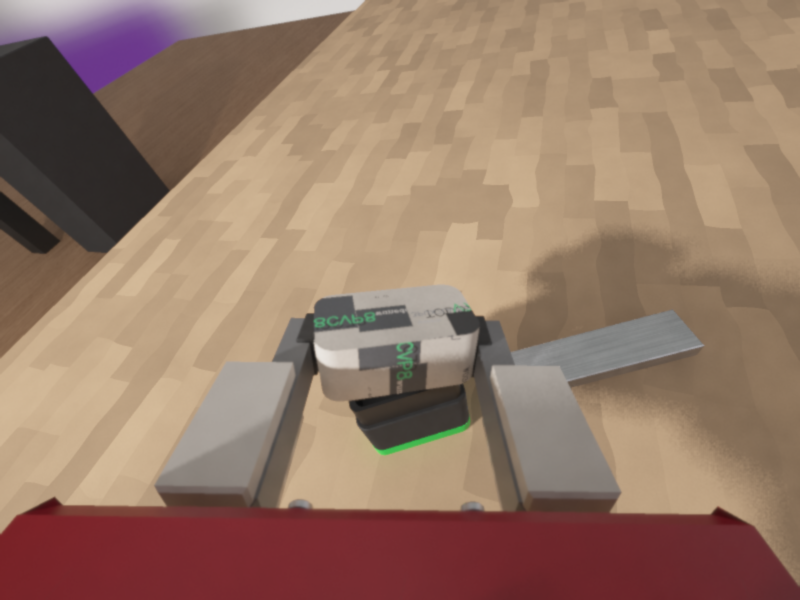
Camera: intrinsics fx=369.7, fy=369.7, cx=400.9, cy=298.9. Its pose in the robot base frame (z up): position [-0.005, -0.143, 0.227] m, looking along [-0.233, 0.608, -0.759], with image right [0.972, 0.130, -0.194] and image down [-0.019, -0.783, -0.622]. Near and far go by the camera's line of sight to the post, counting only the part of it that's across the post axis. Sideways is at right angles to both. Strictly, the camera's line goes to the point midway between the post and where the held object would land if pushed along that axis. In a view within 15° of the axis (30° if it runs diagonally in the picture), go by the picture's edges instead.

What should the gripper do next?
Swing the grasped workpiece's back end 17° left and 13° towards the camera, pivoting on its leading end. Shift the grasped workpiece 8 mm away from the camera. Then guide it straight on.
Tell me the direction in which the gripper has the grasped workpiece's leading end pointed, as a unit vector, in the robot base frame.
[-0.15, -0.32, -0.94]
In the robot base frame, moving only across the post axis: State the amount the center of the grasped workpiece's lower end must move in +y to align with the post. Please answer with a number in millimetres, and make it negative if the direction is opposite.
7
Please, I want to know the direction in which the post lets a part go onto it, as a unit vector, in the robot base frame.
[0.00, 0.00, -1.00]
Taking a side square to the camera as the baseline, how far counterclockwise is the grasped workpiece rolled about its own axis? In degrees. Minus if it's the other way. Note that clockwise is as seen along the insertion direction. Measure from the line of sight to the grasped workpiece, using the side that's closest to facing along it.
11
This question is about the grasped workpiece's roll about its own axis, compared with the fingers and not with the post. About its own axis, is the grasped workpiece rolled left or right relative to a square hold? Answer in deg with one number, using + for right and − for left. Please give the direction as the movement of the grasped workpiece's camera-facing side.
12
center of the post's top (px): x=399, y=371
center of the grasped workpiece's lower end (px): x=394, y=362
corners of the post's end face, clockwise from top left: x=343, y=363, x=443, y=332, x=460, y=380, x=350, y=414
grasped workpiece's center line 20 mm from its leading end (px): x=394, y=319
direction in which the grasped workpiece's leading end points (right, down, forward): [-0.01, 0.83, 0.55]
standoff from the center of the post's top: 21 mm
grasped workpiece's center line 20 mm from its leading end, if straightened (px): x=382, y=332
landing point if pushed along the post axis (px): x=404, y=386
